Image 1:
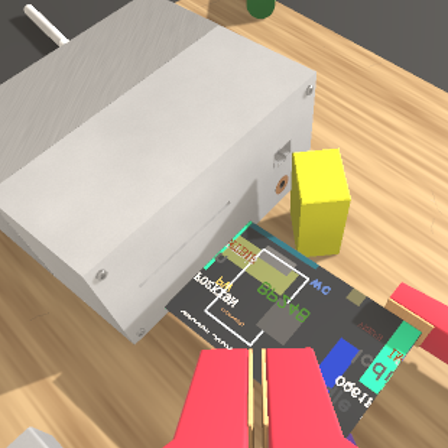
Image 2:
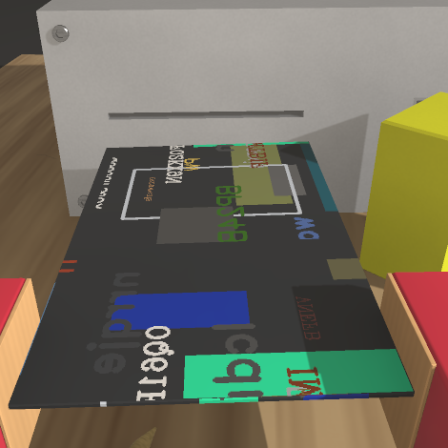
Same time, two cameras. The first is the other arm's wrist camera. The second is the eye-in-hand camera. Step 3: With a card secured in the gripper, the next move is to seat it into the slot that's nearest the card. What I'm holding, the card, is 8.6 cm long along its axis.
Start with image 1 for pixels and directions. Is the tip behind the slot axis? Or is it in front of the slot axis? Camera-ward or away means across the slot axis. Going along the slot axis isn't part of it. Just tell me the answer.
behind
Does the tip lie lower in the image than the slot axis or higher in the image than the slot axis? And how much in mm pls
1.3 mm lower
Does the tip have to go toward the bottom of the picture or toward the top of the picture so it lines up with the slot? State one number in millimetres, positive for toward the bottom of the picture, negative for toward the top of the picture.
-1.3
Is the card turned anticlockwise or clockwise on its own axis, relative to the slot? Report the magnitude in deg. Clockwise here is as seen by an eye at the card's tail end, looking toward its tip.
1 degree anticlockwise
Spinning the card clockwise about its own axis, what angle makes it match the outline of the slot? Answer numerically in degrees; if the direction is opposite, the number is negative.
1
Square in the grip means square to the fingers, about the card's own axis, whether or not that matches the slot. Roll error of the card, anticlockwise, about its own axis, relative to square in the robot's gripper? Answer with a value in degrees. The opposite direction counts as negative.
1
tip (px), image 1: (209, 262)
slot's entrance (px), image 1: (186, 242)
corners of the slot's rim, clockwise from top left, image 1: (139, 285), (229, 201), (229, 204), (140, 287)
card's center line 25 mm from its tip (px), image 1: (254, 294)
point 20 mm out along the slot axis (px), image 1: (222, 267)
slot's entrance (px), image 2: (206, 115)
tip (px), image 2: (207, 145)
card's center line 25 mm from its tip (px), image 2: (208, 189)
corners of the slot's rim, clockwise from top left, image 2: (109, 113), (302, 110), (301, 117), (110, 119)
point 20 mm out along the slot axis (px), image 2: (206, 142)
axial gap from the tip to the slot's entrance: 11.7 mm
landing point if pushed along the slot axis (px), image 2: (207, 129)
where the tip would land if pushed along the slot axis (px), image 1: (189, 248)
